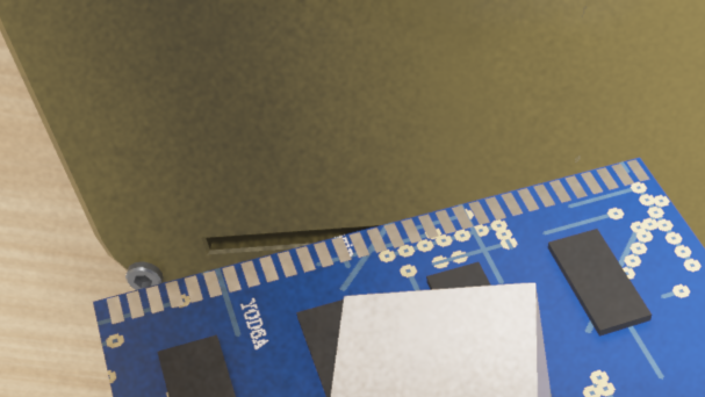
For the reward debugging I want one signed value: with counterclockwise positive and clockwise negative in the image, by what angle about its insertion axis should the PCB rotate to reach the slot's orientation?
4.0°
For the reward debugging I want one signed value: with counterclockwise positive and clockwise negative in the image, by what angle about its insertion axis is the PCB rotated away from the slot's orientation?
-4.0°
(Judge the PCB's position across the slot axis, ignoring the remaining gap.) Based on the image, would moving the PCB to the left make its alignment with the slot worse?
Yes
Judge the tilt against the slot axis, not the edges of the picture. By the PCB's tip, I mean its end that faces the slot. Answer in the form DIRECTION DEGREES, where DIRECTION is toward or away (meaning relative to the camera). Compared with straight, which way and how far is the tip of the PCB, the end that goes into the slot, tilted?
toward 2.7
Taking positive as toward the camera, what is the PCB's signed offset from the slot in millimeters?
+23 mm
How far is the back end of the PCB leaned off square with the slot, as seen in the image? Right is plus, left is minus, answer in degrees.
20.5°
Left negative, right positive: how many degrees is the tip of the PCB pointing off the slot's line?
-20.5°
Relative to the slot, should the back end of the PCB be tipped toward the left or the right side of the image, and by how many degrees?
Toward the left side, 20.5 degrees
